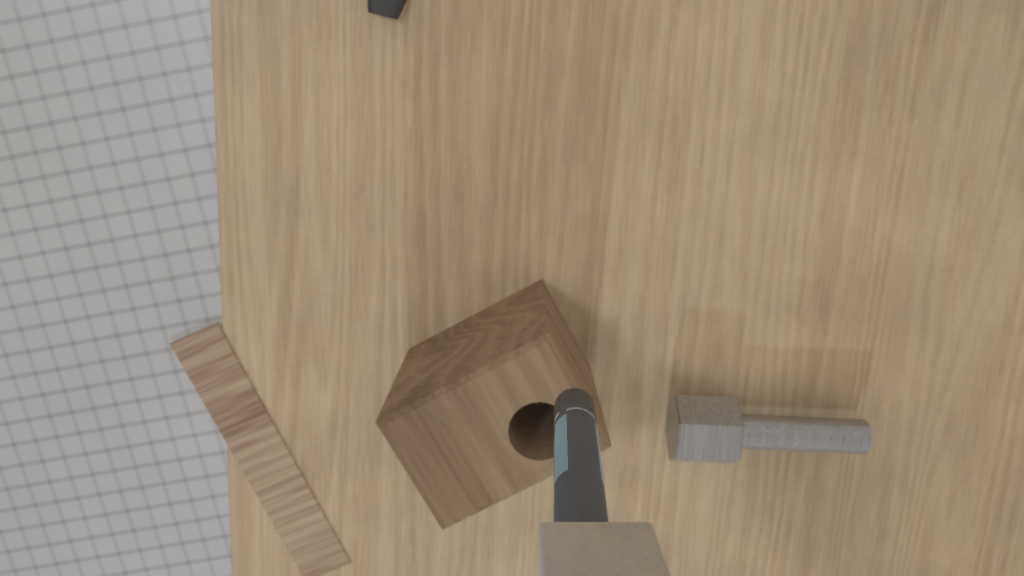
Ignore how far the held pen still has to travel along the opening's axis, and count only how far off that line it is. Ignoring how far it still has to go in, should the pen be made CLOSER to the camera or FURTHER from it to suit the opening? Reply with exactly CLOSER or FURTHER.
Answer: FURTHER
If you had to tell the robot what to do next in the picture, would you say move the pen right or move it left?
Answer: I'd say move it left.
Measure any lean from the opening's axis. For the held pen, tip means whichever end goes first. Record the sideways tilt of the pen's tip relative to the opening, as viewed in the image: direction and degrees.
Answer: Right, 2.7°
